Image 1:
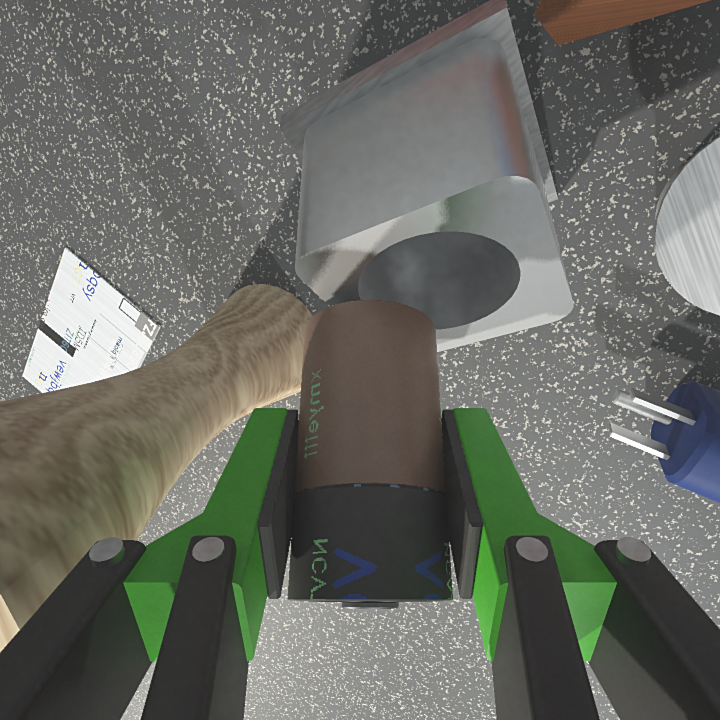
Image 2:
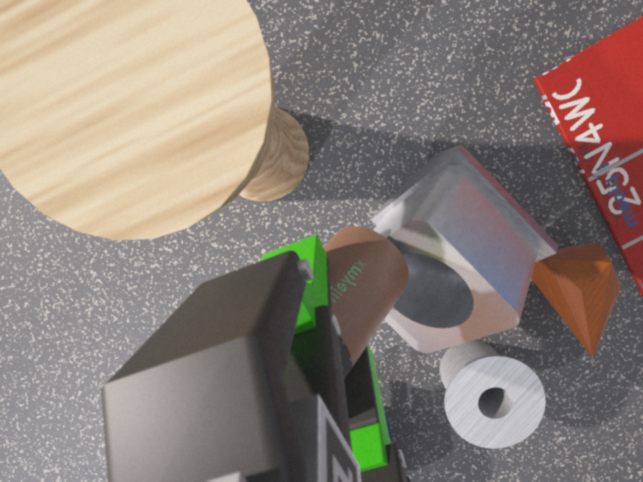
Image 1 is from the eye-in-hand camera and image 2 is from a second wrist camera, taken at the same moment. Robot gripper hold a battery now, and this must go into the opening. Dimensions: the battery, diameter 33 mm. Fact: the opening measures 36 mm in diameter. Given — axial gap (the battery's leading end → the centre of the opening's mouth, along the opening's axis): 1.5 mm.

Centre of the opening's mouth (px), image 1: (437, 287)
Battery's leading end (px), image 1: (370, 333)
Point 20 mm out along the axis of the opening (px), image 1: (445, 366)
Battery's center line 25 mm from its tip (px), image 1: (370, 428)
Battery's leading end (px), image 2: (368, 262)
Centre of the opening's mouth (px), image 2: (423, 292)
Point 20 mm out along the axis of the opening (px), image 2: (402, 331)
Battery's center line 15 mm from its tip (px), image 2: (348, 287)
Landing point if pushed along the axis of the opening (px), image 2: (370, 259)
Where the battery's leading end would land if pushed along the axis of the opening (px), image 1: (370, 328)

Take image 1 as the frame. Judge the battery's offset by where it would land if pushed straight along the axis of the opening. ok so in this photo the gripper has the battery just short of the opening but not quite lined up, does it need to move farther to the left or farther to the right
farther to the right

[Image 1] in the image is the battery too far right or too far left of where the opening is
too far left

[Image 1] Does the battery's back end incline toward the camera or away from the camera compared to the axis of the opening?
Away

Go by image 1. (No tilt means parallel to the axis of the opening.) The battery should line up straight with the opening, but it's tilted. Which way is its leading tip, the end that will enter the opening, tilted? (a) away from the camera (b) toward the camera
b

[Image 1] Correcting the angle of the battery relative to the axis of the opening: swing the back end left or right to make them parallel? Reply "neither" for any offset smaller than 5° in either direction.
neither

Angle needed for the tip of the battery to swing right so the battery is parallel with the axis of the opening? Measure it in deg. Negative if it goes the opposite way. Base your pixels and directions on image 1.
-1

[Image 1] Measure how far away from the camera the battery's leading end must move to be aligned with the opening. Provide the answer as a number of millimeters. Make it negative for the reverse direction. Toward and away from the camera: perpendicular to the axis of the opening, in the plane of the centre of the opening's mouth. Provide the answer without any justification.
-16

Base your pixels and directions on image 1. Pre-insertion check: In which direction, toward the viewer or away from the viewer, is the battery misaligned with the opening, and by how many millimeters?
Away from the viewer, 16 mm
